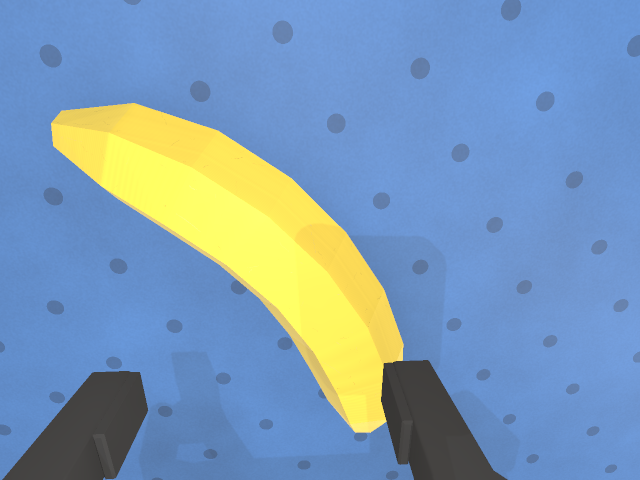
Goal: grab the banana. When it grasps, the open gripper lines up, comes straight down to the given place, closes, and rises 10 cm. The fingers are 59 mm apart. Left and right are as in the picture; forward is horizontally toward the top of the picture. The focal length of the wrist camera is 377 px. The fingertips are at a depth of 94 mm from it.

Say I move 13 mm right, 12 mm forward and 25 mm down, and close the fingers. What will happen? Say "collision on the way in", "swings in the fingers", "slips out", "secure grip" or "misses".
secure grip

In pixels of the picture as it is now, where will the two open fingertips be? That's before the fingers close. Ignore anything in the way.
(216, 296) and (410, 291)

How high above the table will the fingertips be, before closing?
10 mm

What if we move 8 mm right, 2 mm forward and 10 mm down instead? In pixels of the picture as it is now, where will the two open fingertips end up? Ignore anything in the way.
(189, 354) and (404, 347)

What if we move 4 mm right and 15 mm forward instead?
(150, 338) and (401, 330)

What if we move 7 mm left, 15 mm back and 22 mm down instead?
(157, 375) and (343, 368)

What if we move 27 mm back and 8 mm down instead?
(170, 445) and (371, 436)

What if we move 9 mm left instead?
(108, 391) and (347, 382)
